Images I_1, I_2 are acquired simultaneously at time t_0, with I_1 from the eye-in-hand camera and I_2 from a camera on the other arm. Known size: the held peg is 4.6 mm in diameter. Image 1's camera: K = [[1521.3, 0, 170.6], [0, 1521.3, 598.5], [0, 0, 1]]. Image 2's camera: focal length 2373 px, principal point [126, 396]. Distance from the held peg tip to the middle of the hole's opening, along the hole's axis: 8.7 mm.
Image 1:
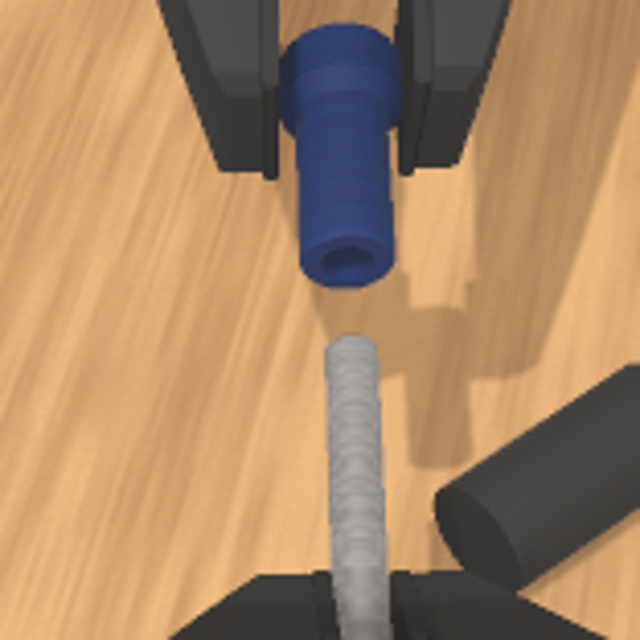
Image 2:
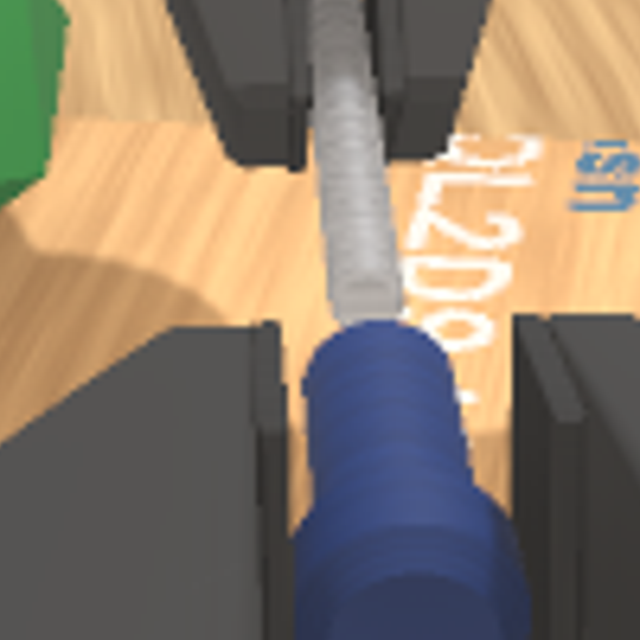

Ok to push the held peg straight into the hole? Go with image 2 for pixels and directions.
Yes. It's lined up and straight, so push it straight in.
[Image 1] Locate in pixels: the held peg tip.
[351, 346]
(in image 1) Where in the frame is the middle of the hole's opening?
[347, 263]
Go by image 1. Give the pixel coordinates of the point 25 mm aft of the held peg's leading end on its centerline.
[361, 610]
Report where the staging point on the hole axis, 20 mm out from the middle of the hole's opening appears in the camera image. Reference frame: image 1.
[356, 462]
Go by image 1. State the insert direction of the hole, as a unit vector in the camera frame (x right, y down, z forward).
[0.01, -0.91, 0.42]
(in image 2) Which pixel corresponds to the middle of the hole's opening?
[377, 382]
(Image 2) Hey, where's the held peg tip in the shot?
[367, 306]
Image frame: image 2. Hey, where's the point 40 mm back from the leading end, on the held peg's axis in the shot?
[333, 26]
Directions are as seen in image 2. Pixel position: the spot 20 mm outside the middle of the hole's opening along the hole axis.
[354, 218]
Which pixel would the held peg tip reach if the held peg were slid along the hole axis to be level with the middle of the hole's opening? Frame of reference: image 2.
[378, 381]
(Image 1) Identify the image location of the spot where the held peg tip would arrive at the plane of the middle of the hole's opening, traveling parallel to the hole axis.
[347, 263]
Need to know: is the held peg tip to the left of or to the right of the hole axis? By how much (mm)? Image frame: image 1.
0 mm
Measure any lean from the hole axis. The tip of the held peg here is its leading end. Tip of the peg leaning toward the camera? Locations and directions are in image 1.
No
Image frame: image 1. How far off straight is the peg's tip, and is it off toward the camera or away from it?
2°, away from the camera
